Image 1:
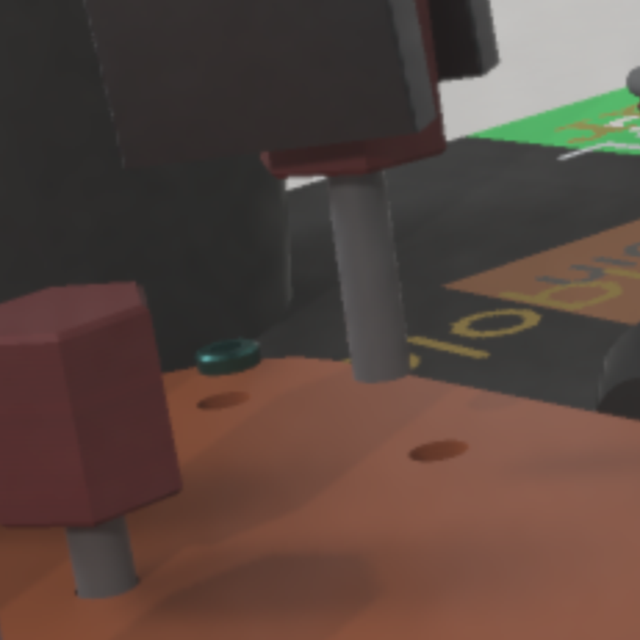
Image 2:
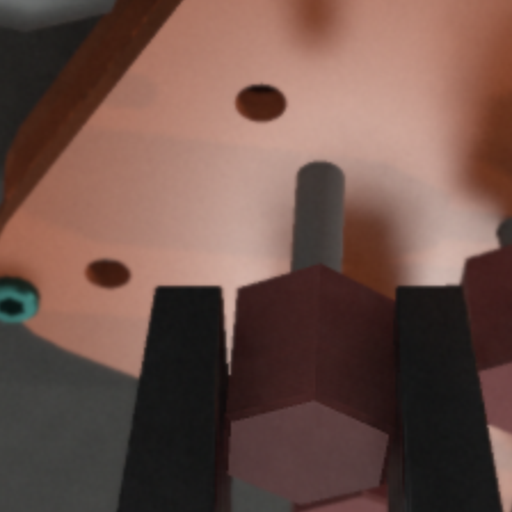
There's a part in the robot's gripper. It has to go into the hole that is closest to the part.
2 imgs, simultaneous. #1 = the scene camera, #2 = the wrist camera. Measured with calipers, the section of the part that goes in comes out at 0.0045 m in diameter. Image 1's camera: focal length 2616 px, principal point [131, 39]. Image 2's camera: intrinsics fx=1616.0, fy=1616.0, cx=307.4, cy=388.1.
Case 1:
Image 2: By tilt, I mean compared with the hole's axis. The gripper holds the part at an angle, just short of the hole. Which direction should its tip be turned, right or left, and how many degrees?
Left, 2 degrees

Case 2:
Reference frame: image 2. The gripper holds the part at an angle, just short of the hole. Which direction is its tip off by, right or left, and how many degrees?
Right, 2 degrees

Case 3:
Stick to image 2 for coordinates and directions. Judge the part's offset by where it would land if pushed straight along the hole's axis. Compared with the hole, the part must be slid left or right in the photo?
Left

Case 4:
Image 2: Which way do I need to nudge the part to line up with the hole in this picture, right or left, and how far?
Left, 5.6 mm

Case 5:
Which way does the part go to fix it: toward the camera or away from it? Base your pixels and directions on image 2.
Toward the camera, 1.5 mm.
